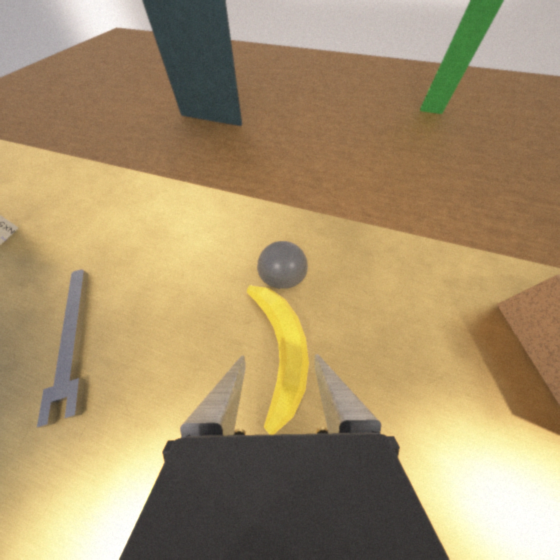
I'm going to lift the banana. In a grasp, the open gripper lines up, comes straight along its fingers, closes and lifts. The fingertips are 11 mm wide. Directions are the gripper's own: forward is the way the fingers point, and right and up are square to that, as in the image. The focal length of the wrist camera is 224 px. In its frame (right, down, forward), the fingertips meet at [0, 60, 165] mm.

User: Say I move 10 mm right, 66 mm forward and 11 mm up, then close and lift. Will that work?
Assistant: No

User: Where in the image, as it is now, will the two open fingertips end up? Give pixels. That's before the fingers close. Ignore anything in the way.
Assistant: [264, 311] and [314, 310]

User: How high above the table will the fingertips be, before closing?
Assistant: 30 mm

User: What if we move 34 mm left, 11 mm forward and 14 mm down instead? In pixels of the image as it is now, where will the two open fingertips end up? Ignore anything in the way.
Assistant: [204, 370] and [268, 368]

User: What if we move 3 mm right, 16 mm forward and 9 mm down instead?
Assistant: [252, 359] and [315, 358]

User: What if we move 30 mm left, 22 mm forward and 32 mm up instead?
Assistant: [209, 310] and [273, 308]

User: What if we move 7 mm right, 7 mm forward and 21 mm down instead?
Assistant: [256, 378] and [320, 377]
